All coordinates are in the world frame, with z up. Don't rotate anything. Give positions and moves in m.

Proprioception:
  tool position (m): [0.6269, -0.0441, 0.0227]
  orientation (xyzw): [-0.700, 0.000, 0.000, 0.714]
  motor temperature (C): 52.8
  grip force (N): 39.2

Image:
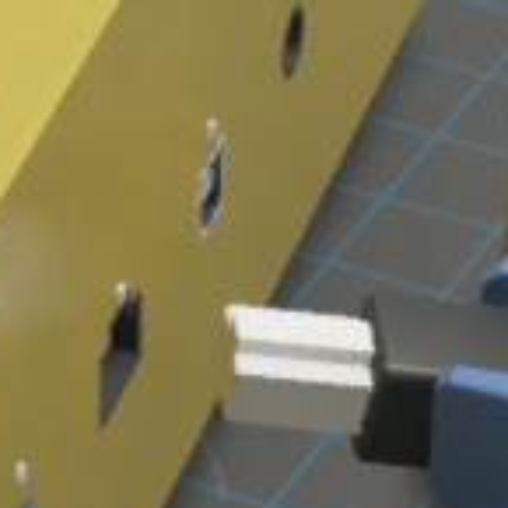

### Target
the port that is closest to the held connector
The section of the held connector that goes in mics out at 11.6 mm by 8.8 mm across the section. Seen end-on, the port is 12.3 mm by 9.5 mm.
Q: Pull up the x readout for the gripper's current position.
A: 0.6269
